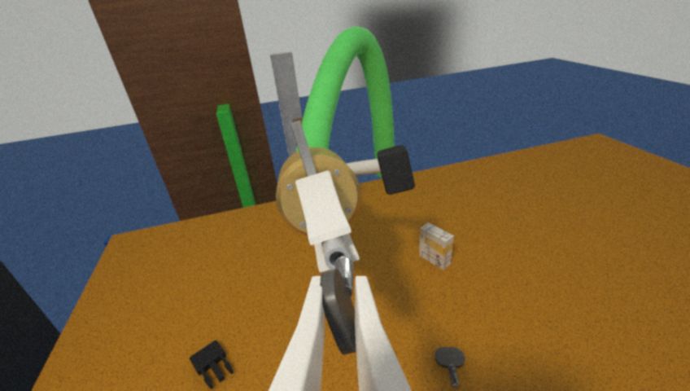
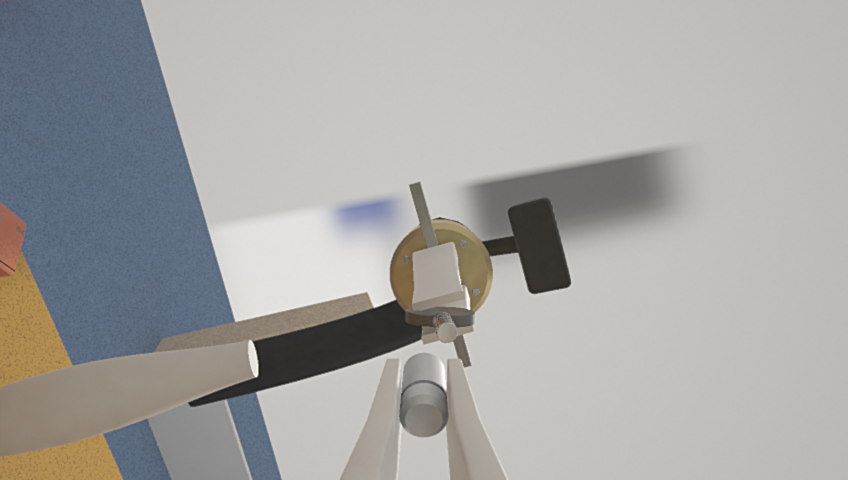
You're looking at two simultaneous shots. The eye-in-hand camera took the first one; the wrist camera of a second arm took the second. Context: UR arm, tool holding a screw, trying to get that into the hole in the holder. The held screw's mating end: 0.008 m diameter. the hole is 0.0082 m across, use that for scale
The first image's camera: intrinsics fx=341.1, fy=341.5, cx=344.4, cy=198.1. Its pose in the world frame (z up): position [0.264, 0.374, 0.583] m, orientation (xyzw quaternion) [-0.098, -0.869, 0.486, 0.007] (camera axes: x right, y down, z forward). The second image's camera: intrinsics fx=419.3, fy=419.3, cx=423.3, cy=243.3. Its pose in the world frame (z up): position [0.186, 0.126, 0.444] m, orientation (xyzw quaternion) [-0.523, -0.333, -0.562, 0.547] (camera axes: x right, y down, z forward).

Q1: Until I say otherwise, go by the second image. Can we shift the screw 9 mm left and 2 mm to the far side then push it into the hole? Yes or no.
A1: No. Tilt the screw's tail end 3.3 deg right and 11.3 deg to the near side, pivoting on its tip. Then make that move, and push it straight in.
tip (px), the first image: [344, 263]
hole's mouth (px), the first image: [337, 259]
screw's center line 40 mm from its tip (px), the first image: [339, 329]
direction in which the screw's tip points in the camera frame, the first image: [0.03, -0.36, 0.93]
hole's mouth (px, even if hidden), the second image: [423, 371]
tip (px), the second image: [447, 332]
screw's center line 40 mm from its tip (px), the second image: [438, 312]
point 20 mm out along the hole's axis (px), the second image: [423, 342]
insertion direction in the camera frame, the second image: [0.00, 0.23, -0.97]
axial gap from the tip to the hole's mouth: 23 mm
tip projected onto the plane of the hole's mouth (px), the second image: [451, 364]
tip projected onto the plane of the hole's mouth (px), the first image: [337, 243]
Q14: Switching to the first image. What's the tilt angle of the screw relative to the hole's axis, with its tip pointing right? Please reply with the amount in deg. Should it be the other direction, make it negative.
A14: 11.5
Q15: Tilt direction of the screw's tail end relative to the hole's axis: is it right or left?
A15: left
